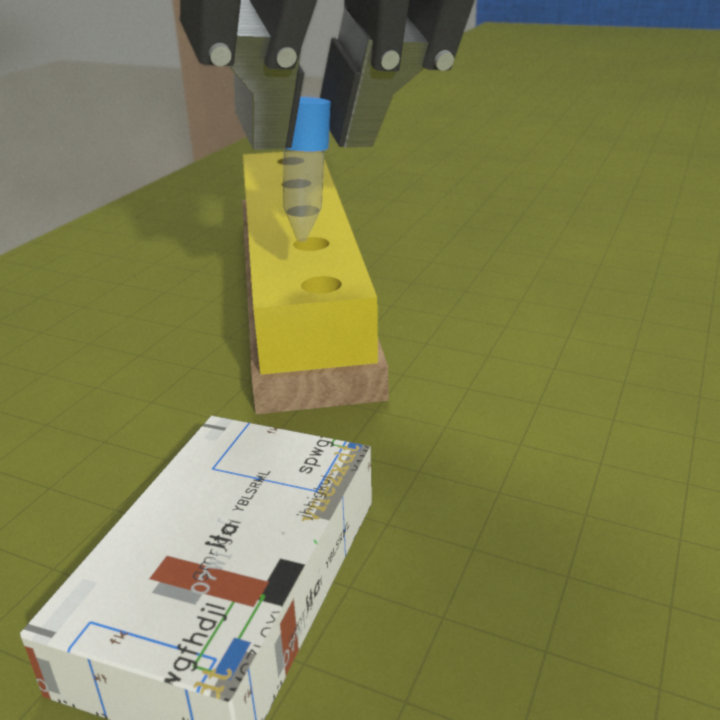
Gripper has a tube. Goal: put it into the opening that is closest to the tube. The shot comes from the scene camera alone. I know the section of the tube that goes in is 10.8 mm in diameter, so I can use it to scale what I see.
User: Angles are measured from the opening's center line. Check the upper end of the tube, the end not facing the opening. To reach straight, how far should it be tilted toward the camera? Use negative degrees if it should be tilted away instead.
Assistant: 5°

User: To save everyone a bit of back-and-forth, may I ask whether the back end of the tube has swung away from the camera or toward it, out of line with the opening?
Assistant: Away

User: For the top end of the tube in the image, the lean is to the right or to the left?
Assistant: right

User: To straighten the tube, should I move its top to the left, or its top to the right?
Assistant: Top to the left

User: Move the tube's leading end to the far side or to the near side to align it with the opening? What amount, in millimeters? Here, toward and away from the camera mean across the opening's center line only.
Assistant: 1.0 mm to the near side
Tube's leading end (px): (301, 240)
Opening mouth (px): (321, 284)
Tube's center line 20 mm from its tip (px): (303, 168)
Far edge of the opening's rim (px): (320, 276)
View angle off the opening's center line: 65°
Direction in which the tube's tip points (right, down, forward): [-0.06, 0.90, 0.43]
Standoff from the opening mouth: 13.6 mm
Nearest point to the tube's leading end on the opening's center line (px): (319, 240)
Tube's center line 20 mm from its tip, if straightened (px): (296, 169)
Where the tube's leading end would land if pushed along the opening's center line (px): (304, 284)
